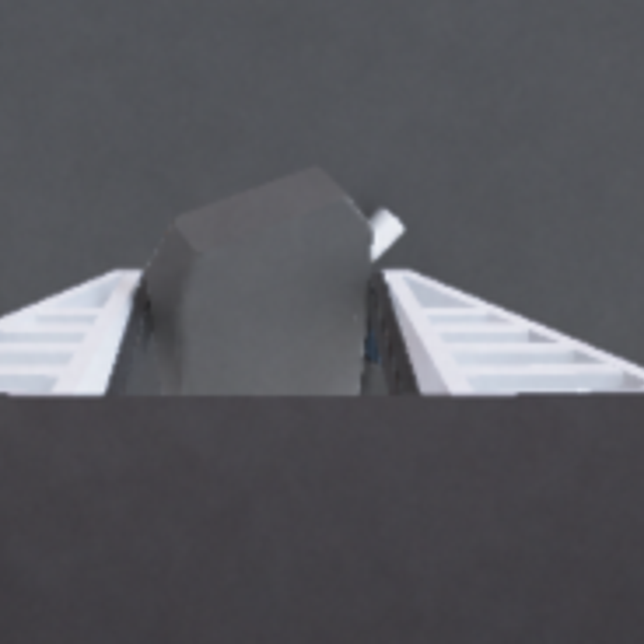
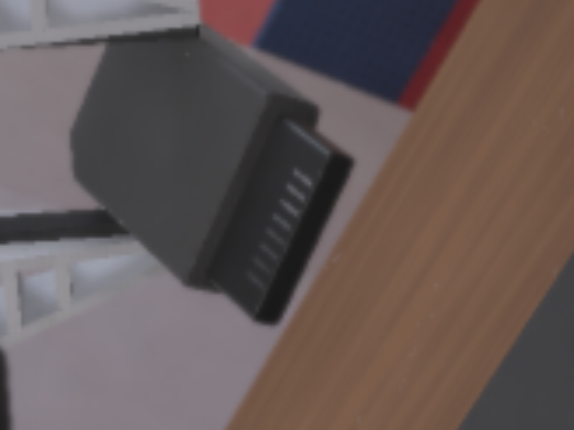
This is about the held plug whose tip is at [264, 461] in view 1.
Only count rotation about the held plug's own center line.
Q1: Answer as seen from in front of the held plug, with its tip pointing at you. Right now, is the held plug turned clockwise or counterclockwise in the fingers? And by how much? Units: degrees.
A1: 29° clockwise

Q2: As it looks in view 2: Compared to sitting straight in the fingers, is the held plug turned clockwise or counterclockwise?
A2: clockwise

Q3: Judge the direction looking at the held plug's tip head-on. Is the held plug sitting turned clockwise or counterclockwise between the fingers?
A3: clockwise

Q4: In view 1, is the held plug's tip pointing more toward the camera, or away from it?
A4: away
